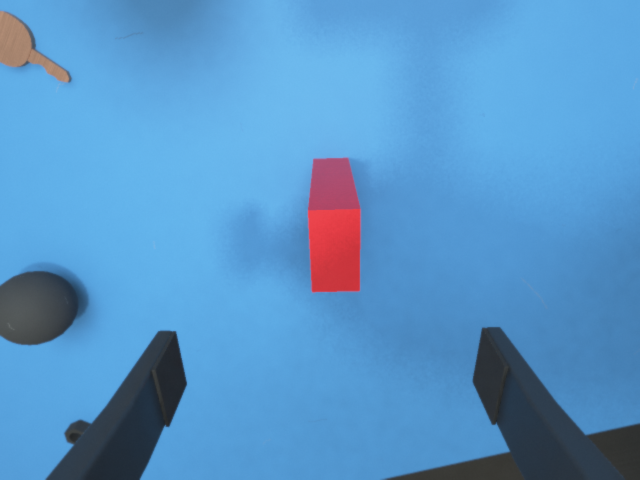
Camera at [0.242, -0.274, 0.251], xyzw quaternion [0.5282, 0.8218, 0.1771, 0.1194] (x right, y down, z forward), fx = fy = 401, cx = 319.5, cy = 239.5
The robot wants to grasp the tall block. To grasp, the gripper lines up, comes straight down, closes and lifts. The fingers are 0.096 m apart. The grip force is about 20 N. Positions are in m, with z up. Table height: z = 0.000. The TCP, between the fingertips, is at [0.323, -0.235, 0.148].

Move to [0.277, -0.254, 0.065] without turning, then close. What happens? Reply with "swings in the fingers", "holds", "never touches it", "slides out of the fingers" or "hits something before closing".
never touches it
